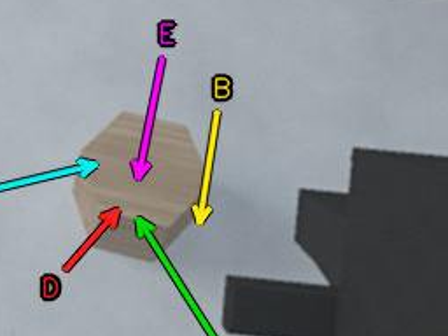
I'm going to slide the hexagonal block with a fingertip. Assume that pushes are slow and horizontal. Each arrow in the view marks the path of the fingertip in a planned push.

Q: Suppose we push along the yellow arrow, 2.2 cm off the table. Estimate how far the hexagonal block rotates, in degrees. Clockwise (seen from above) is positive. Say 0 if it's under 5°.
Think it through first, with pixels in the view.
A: The push goes from (217, 112) to (199, 221).
In the view, it goes mostly down.
The center of mass is at (138, 187). Projected to the push's height, it's at (140, 180).
The push's line passes right of the center of mass.
Pushing down, right of the center of mass, turns it clockwise.
Answer: 27
